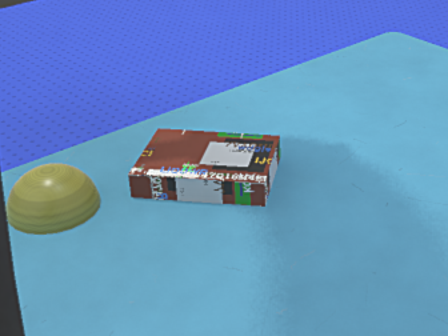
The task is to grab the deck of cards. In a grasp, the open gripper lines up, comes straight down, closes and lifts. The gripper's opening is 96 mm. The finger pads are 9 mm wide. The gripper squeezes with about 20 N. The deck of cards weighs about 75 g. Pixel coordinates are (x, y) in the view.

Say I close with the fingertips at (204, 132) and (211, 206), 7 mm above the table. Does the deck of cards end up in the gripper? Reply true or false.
true
